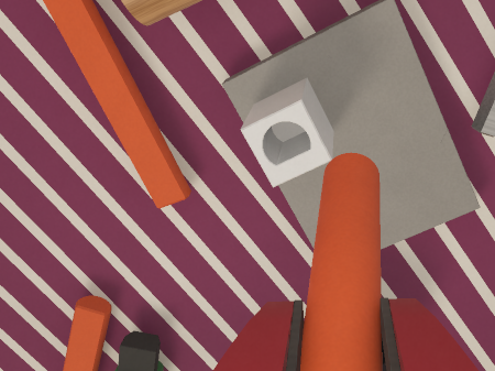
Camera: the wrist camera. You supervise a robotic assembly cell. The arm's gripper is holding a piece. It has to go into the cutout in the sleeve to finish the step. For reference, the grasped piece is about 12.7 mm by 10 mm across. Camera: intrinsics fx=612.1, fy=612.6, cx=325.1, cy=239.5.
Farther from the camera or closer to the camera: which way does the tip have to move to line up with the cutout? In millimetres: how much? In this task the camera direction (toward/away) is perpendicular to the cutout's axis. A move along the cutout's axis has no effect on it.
farther, 3.8 mm
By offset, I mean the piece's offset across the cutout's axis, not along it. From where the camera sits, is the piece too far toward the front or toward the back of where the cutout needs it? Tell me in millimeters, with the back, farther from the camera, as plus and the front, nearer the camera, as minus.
-3.8 mm
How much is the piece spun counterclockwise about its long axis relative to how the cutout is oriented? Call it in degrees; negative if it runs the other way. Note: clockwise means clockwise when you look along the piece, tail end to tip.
-24
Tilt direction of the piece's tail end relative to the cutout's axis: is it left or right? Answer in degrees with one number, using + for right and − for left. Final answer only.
-1
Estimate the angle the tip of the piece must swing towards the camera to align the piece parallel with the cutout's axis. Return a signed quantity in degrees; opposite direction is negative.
-10
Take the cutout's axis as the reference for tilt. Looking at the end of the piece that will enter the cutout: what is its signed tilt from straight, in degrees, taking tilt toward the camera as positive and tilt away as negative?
10°
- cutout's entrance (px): (286, 145)
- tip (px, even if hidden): (351, 176)
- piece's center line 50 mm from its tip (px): (342, 332)
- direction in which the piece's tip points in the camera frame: [0.06, -0.59, 0.81]
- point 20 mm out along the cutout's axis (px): (279, 170)
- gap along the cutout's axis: 28.2 mm
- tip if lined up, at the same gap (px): (276, 182)
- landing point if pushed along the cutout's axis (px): (350, 139)
